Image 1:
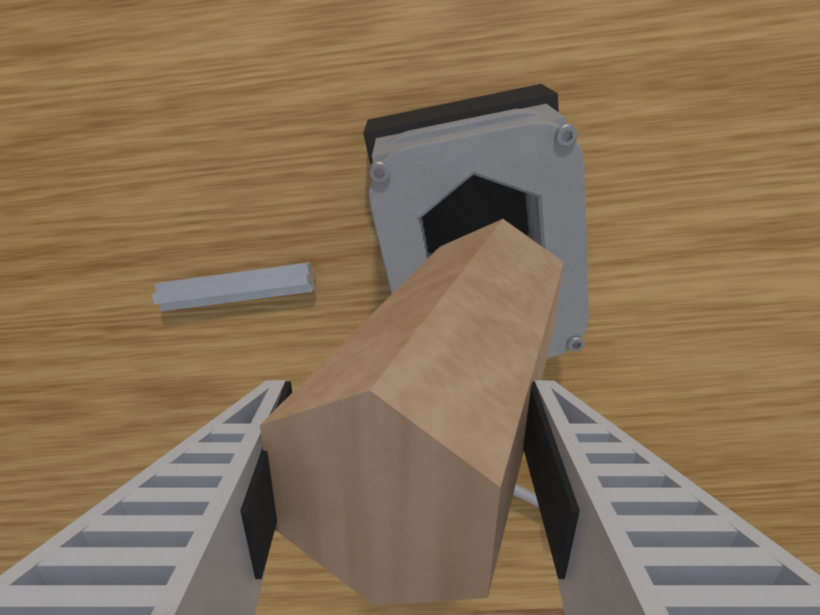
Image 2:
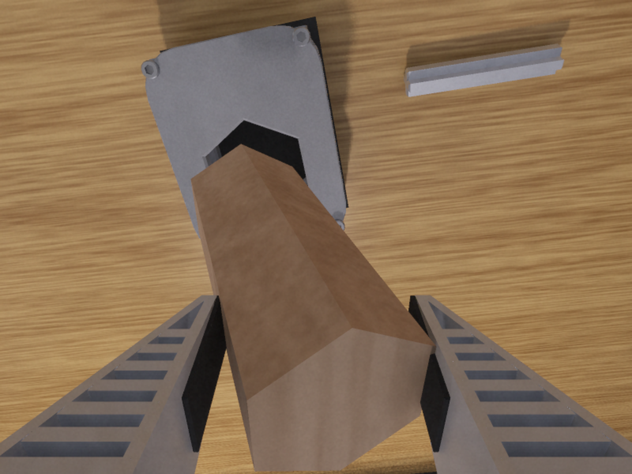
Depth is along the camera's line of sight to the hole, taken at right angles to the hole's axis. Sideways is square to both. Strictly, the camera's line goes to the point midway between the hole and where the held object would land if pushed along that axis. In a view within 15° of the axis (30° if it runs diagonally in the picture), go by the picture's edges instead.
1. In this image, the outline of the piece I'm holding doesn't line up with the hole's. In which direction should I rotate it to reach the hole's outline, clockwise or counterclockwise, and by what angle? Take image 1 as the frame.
Counterclockwise, 11°.

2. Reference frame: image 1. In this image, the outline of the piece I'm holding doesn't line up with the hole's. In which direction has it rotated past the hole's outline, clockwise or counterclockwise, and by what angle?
Clockwise, 11°.

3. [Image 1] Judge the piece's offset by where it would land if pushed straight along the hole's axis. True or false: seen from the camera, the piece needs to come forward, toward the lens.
True

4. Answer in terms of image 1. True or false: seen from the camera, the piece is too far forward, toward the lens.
False

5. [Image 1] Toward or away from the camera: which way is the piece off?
Away from the camera

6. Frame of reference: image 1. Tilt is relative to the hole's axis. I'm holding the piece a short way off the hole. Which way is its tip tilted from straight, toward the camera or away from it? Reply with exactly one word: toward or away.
away

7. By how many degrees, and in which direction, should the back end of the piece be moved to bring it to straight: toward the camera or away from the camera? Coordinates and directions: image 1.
12°, away from the camera

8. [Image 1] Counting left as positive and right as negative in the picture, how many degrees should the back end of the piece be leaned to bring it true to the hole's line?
-17°

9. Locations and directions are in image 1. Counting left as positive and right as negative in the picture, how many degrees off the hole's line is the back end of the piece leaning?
17°

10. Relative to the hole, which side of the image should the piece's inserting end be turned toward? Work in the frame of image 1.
Left
